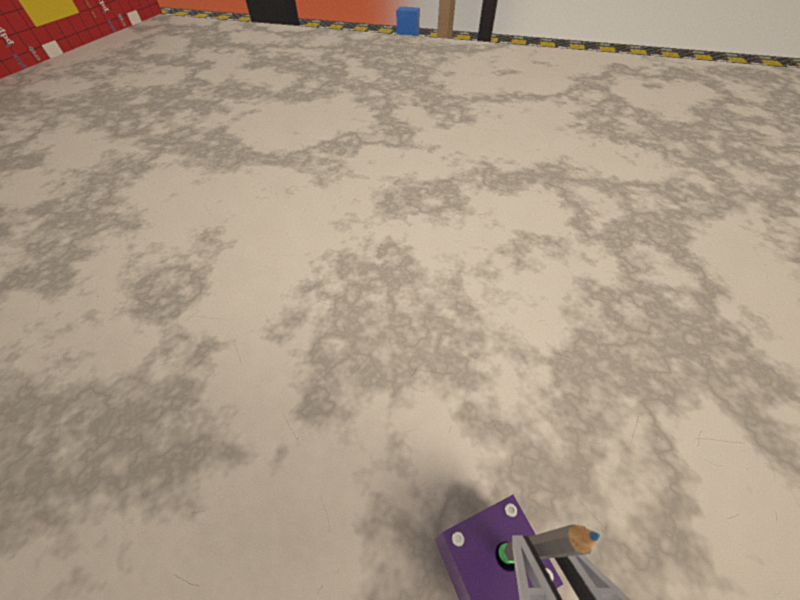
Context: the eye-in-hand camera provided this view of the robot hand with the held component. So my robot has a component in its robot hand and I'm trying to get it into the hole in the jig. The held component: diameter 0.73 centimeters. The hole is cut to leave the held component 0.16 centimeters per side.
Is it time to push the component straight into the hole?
Yes. It's lined up and straight, so push it straight in.
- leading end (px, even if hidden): (506, 553)
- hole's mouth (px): (507, 556)
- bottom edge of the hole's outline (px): (509, 570)
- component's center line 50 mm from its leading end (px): (540, 546)
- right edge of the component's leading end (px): (512, 553)
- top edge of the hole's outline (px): (505, 542)
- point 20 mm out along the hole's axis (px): (518, 554)
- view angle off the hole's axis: 14°
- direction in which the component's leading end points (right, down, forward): [0.00, 0.62, 0.79]
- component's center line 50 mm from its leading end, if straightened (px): (540, 546)
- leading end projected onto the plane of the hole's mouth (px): (506, 553)
